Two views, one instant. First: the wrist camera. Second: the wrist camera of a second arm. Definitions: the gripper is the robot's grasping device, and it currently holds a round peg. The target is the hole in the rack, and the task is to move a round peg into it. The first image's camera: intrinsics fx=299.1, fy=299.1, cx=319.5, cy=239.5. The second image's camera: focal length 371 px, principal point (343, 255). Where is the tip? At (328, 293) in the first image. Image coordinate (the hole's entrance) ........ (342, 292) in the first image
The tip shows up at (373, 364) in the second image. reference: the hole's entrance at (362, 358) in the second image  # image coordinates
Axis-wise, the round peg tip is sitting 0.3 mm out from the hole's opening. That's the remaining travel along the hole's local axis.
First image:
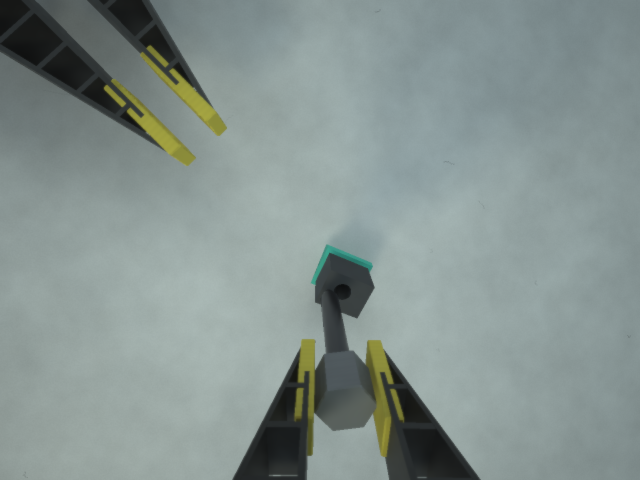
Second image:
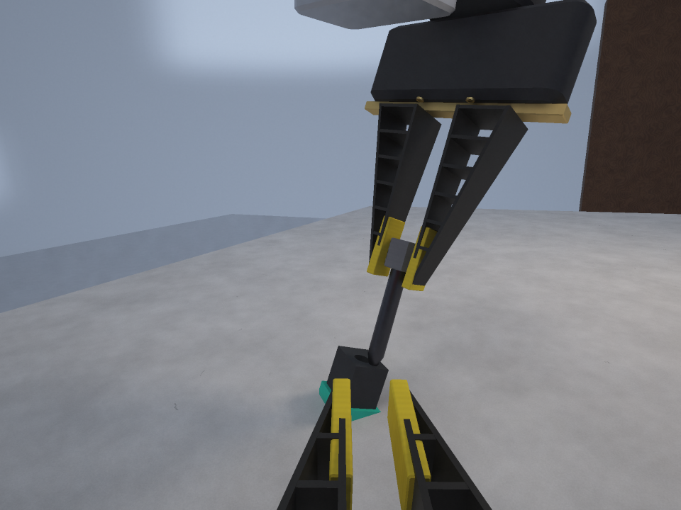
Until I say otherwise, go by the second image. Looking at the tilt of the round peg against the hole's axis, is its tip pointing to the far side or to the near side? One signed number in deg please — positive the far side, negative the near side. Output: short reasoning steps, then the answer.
If it were straight, the round peg would be seen about 70° from end-on
It's seen about 72° from end-on
Its rear end leans 72 - 70 = 2° to the far side, so its tip points to the near side
Answer: -2

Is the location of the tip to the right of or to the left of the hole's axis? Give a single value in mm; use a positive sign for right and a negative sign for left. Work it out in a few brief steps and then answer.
Tip at (373, 364), hole at (362, 358)
Gap along the axis ≈ 0.3 mm
Pushed straight in, it lands at (372, 364)
Its miss has a component of 12.0 px right
Scale that way ≈ 1.53 px/mm
Offset = 12.0 / 1.53 = 7.8 mm
Answer: 7.8

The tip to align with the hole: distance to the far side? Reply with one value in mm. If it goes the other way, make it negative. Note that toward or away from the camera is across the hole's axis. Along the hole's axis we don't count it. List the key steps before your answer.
The second image: tip at (373, 364), hole at (362, 358)
The first image: tip at (328, 293), hole at (342, 292)
Let g be the gap along the axis, d the offset away from the second image's camera, and s the offset to the right in the second image
s ≈ 7.8 mm
In the second image it looks -1.0 mm out along the axis: 0.94 g + 0.34 d - 0.01 s = -1.0
In the first image it looks -0.1 mm out along the axis: 0.5 g + 0.8 d + 0.34 s = -0.1
Solving: g = 0.3 mm, d = -3.7 mm
Answer: 3.7

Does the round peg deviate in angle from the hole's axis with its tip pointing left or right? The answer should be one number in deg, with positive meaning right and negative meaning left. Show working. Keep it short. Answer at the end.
Tip at (373, 364)
50 mm back along its center line: (393, 291)
If it were straight, that would be at (396, 292)
The difference has a component of 3.2 px left
At about 1.58 px/mm, that's 3.2 / 1.58 = 2.0 mm
Its rear end leans asin(2.0 / 50) = 2° that way, so its tip points right
Answer: 2

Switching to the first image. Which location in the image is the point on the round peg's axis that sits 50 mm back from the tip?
(336, 347)

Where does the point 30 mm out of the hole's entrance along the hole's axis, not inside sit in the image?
(346, 320)

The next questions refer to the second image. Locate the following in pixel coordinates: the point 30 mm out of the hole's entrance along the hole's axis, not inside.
(375, 316)

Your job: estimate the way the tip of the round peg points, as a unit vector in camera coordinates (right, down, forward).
[-0.26, 0.96, 0.07]

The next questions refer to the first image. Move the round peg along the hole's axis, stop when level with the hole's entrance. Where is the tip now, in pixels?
(328, 293)
